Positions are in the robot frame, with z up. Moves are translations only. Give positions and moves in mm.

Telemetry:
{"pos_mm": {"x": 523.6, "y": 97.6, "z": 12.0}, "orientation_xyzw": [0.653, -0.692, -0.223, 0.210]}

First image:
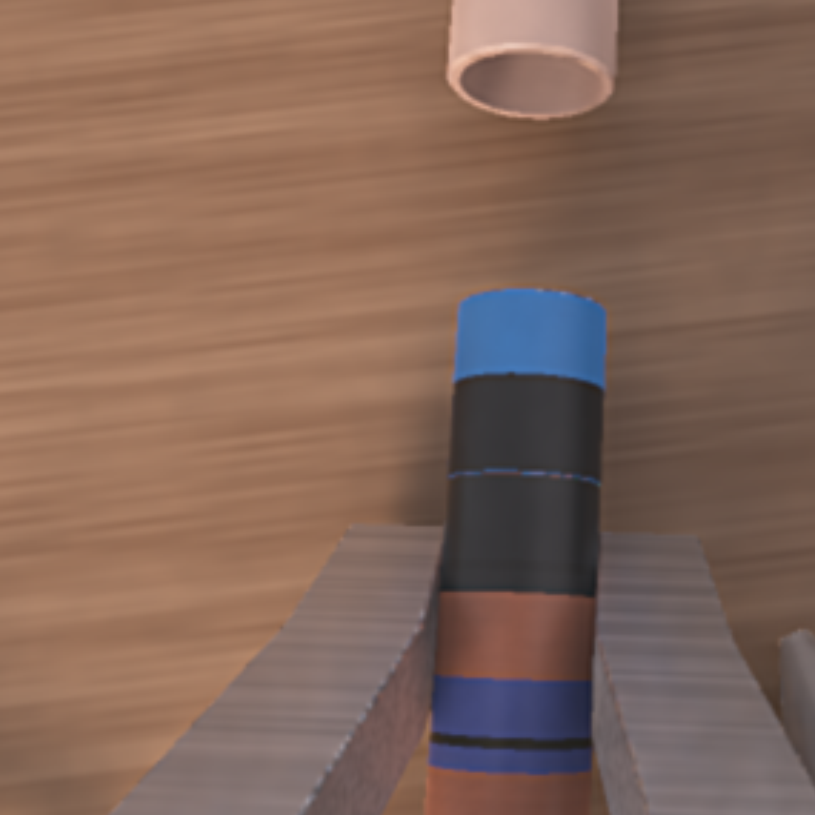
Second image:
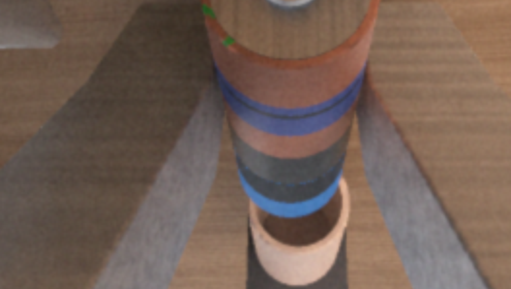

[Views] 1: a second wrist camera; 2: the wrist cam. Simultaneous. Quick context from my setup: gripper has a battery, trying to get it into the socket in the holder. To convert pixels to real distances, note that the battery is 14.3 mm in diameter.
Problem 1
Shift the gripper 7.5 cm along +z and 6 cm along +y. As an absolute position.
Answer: {"x": 523.6, "y": 157.6, "z": 87.0}
